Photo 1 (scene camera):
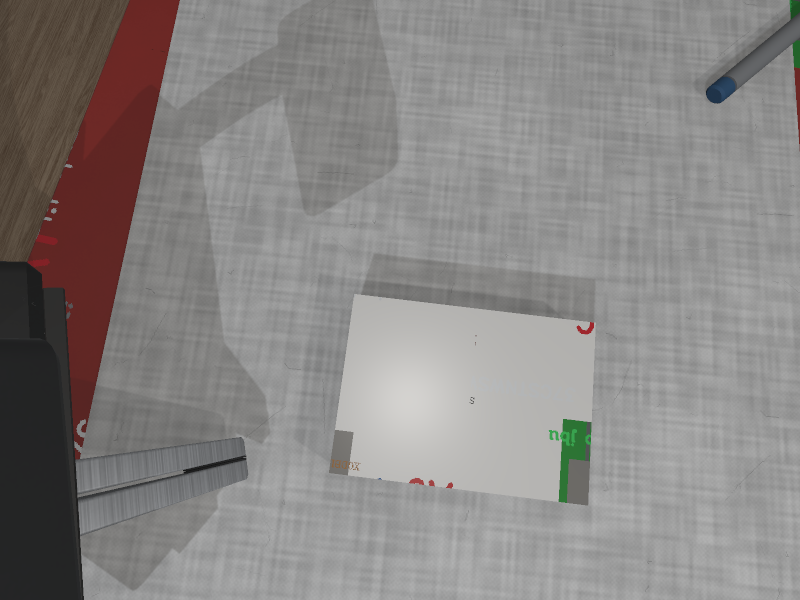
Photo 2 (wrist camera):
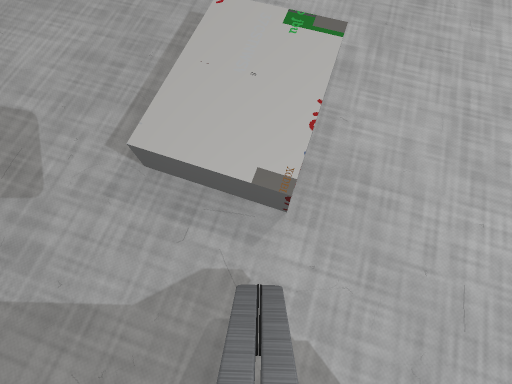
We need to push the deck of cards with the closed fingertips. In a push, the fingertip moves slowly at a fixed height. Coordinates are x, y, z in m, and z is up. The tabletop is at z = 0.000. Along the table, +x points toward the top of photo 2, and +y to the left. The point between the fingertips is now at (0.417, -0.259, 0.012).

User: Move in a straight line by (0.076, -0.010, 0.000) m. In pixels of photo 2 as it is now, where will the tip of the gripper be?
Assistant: (280, 103)

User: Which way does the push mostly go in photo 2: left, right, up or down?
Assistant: up

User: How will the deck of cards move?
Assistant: It slides, and turns counterclockwise by about 20° (seen from above).
